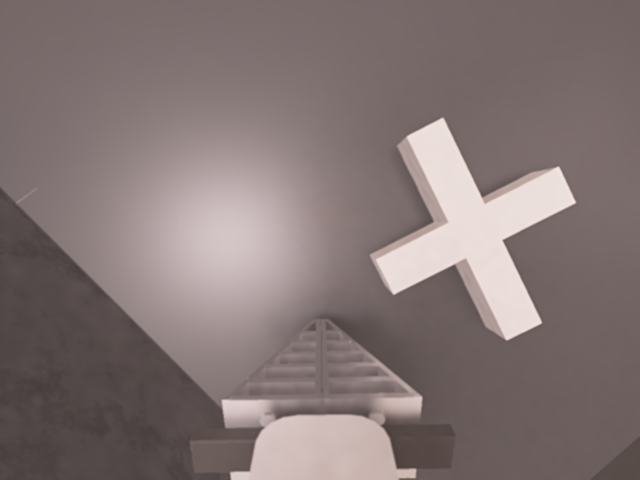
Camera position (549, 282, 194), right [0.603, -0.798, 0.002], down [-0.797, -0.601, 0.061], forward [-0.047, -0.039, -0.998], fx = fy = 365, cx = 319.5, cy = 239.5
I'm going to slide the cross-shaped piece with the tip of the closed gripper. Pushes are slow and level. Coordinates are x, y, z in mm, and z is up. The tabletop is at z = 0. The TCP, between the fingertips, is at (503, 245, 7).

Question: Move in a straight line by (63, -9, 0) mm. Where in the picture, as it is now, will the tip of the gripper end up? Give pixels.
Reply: (409, 243)

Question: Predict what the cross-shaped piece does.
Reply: It slides, and turns clockwise by about 10° (seen from above).

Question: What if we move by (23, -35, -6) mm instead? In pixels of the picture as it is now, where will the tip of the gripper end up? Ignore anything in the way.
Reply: (398, 332)

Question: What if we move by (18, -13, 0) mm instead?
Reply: (361, 317)
